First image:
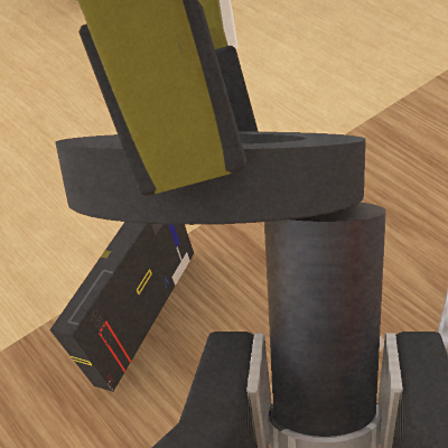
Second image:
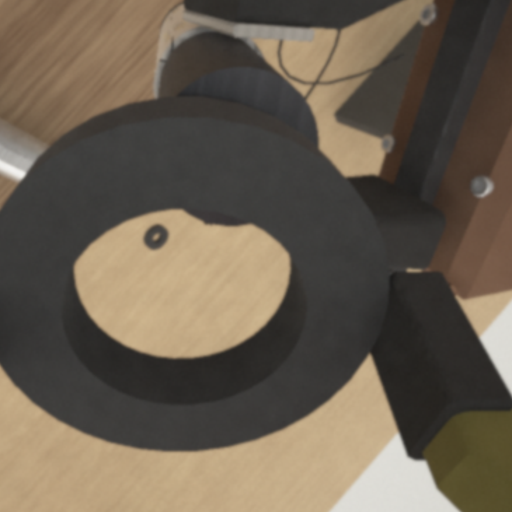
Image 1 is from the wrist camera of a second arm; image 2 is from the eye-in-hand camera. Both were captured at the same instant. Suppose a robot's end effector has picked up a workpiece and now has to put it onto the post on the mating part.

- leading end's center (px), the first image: (221, 196)
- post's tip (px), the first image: (324, 209)
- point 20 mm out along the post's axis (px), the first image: (324, 82)
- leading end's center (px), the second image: (182, 277)
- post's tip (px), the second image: (236, 153)
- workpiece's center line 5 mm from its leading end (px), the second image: (183, 297)
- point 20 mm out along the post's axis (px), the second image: (261, 221)
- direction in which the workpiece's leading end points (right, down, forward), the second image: [-0.03, -0.49, 0.87]
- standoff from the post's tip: 1.4 mm
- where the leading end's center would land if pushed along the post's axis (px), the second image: (182, 272)
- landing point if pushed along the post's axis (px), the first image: (222, 204)
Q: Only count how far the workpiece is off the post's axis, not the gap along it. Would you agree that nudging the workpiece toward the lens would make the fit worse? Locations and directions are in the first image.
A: No
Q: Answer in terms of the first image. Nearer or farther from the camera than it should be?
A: farther
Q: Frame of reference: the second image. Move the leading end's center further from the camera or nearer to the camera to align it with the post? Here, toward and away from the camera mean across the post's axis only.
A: nearer
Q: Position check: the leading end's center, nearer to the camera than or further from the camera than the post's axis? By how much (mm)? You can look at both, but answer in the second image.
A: further, 17.2 mm
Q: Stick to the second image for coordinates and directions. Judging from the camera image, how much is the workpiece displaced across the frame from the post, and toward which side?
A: 10.2 mm toward the left
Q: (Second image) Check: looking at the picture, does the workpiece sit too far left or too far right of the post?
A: Too far left
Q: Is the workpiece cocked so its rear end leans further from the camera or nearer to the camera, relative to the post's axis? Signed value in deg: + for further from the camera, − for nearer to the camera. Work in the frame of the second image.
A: 0
